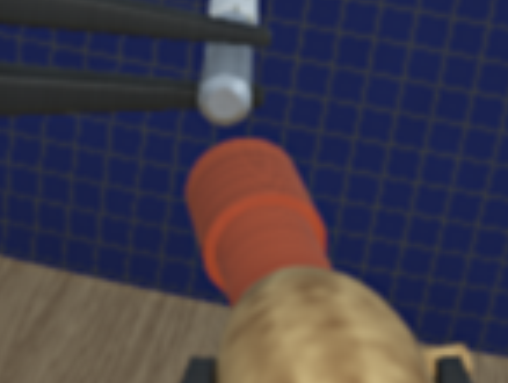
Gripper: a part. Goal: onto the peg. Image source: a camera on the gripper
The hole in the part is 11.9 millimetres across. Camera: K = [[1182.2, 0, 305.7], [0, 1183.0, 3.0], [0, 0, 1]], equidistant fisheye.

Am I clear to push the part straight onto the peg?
No. Tilt the part's back end 11 deg left and 4 deg to the near side, pivoting on its leading end. Move the part 4 mm left and 1 mm to the far side. Then guide it straight on.
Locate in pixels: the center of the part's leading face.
(242, 189)
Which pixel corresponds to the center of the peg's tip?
(224, 103)
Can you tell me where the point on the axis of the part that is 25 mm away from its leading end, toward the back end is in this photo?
(271, 263)
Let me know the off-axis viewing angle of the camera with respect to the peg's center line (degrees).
19
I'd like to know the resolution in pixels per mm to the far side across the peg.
4.5
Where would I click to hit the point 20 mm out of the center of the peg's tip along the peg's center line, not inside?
(221, 137)
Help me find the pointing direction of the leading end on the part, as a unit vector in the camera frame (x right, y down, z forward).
[-0.23, -0.31, 0.92]
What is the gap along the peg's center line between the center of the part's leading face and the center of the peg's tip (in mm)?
47
